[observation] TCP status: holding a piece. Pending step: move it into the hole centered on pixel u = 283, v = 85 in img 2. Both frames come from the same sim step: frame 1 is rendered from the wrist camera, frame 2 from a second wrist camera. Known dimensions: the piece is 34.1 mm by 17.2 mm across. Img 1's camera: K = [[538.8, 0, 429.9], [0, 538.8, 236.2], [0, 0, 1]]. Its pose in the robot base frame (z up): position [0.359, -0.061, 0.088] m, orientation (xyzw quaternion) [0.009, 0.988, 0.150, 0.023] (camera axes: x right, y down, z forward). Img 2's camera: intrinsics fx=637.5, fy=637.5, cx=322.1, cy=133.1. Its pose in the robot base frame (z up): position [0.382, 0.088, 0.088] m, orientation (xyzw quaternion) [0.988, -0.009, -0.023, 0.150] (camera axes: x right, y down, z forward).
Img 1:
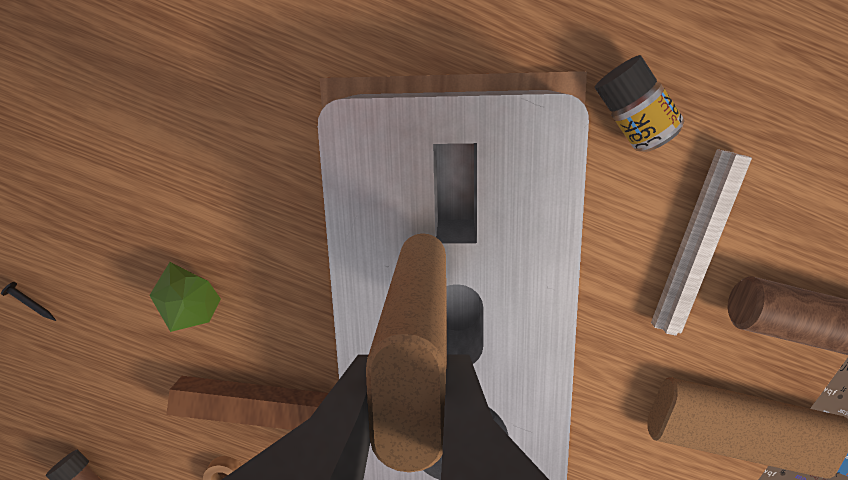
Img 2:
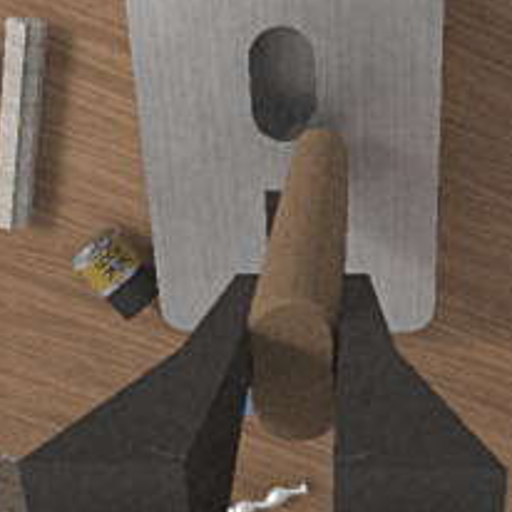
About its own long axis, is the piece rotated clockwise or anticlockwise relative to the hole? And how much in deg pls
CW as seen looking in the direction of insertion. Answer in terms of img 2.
0°
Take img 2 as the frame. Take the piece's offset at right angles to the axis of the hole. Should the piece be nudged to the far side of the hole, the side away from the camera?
No
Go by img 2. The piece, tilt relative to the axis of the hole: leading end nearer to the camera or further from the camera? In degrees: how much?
3° nearer
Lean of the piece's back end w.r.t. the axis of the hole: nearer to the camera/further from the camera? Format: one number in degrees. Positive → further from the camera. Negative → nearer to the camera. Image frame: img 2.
+3
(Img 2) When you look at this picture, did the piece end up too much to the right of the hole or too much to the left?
right
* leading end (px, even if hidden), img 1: x=423, y=275
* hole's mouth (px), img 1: x=456, y=327
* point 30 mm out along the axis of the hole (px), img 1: x=457, y=365
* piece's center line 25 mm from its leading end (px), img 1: x=420, y=299
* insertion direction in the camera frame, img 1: [0.04, -0.30, 0.95]
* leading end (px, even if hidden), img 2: x=321, y=176
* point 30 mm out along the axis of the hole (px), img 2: x=272, y=109
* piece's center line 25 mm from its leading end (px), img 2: x=316, y=211
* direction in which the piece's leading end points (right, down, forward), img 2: [0.06, -0.35, 0.94]
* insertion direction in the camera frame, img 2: [0.04, -0.30, 0.95]
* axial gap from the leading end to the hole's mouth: 11.0 mm
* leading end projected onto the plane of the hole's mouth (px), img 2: x=323, y=164
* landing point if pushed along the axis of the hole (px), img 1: x=425, y=265
